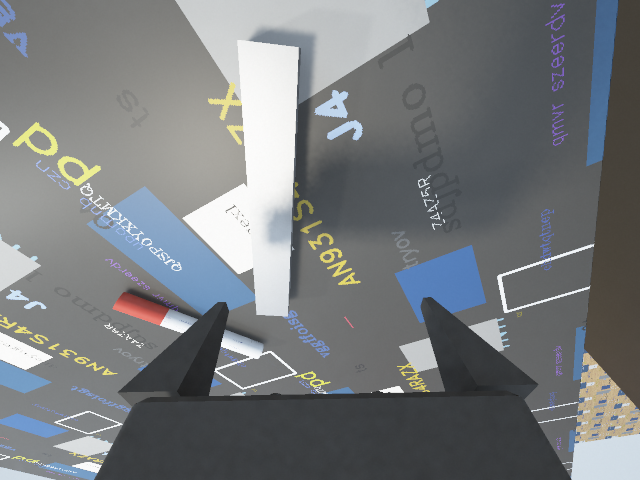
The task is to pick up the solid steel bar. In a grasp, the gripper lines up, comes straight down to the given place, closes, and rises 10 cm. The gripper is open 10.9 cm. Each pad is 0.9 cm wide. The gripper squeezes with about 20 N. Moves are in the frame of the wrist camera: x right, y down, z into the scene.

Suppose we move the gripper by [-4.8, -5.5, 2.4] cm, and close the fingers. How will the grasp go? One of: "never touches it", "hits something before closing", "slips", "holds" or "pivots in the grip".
holds

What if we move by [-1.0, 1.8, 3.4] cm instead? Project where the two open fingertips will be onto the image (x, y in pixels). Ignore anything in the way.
[230, 319] and [387, 315]

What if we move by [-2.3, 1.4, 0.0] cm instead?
[186, 331] and [380, 327]

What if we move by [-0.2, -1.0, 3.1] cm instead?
[240, 280] and [400, 276]

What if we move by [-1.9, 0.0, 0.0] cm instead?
[193, 306] and [387, 301]

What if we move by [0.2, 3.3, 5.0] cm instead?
[253, 332] and [397, 329]

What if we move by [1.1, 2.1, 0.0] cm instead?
[247, 343] and [441, 339]

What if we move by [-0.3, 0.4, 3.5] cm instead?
[241, 299] and [397, 295]
